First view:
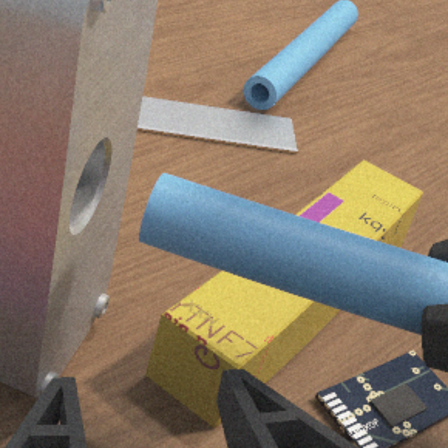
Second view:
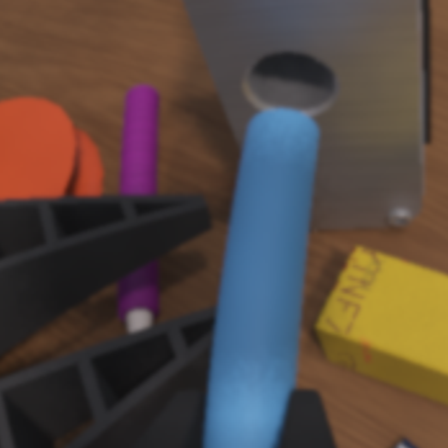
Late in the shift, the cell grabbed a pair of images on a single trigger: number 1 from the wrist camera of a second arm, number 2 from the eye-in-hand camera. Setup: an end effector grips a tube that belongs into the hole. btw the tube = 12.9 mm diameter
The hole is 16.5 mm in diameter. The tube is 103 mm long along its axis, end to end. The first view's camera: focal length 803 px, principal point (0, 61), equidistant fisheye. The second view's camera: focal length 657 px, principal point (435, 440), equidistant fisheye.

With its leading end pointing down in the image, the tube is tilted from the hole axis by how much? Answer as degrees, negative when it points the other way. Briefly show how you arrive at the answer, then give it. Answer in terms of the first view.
Leading end at (152, 207)
50 mm back along its center line: (423, 295)
If it were straight, that would be at (423, 295)
The difference has a component of 0.3 px up in the image
At about 6.0 px/mm, that's 0.3 / 6.0 = 0.0 mm
Its tail end leans asin(0.0 / 50) = 0° that way
So: 0

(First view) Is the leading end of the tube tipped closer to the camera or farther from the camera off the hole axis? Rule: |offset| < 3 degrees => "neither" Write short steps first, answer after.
If it were straight, the tube would be seen about 80° from end-on
It's seen about 80° from end-on
Its tail end leans 80 - 80 = 0°
So: neither

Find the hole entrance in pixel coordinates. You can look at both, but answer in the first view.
(91, 186)

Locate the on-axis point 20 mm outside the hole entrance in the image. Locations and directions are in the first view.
(196, 222)

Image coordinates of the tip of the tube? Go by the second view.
(283, 132)

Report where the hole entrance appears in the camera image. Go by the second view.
(290, 86)

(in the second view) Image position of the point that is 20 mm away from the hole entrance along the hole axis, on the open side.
(277, 167)

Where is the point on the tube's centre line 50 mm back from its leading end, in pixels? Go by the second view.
(251, 399)

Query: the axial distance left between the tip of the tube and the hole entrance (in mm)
11.8 mm

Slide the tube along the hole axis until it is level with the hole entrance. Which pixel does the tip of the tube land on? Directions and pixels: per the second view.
(290, 86)

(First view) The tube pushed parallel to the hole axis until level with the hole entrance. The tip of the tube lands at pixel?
(91, 186)
